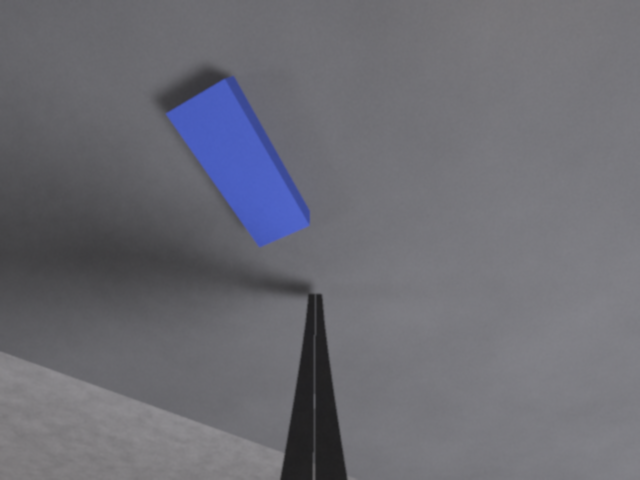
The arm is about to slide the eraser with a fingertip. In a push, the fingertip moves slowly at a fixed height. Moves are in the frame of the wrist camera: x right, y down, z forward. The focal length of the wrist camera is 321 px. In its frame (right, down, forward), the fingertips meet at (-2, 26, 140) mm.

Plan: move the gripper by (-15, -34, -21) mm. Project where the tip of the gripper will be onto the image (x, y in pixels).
(272, 217)

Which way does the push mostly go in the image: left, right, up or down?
up

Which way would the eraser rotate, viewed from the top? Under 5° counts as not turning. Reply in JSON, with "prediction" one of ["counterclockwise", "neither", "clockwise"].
{"prediction": "neither"}
